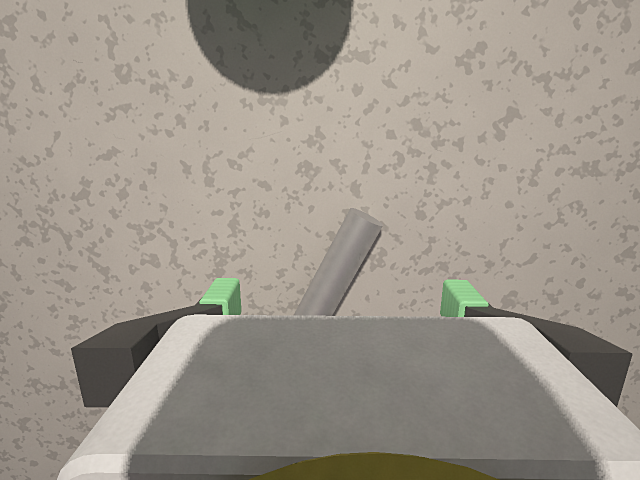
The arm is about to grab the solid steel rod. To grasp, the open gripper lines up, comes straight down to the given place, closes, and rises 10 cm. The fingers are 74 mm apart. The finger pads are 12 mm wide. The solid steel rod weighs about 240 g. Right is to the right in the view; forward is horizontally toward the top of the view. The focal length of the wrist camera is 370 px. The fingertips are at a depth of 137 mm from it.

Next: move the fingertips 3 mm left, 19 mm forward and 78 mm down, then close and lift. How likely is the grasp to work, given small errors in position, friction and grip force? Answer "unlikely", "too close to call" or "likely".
unlikely

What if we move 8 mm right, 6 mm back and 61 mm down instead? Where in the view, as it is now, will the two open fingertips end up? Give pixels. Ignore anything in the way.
(281, 255) and (420, 256)

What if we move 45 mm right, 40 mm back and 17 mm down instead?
(355, 361) and (522, 363)

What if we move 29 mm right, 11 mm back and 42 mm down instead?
(319, 278) and (472, 279)

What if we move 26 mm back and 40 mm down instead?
(261, 308) and (411, 309)

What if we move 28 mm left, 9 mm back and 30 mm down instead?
(196, 283) and (358, 284)

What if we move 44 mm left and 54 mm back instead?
(143, 412) and (321, 414)
